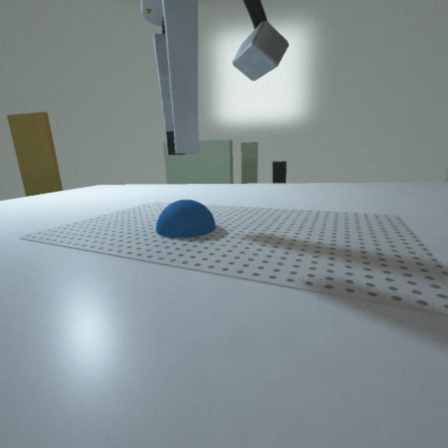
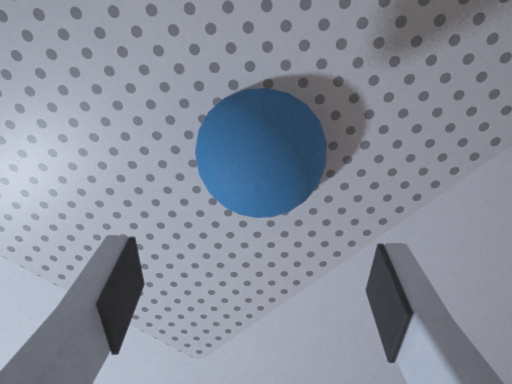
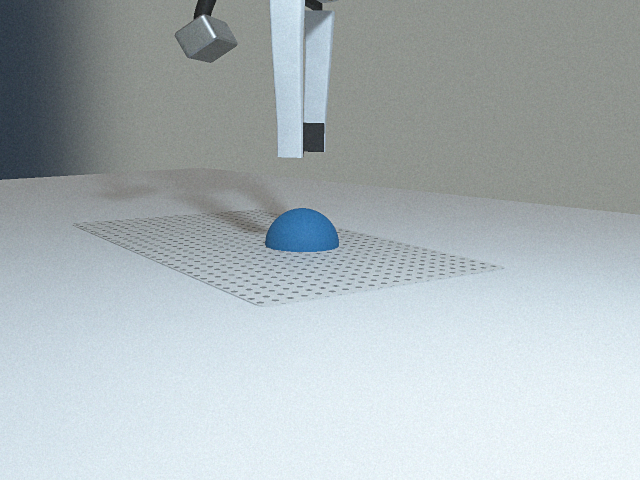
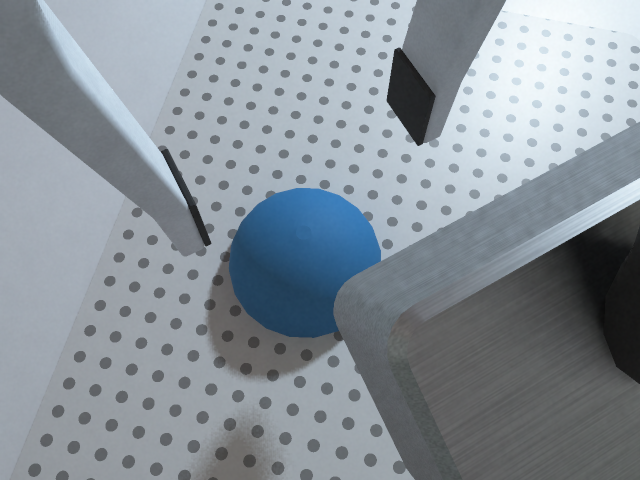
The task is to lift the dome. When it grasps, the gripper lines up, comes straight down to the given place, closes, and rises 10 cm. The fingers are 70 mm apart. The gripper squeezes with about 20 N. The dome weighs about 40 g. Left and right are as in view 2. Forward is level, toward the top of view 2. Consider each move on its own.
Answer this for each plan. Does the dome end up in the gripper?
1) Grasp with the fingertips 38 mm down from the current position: No
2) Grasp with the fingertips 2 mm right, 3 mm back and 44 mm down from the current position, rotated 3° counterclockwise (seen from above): No
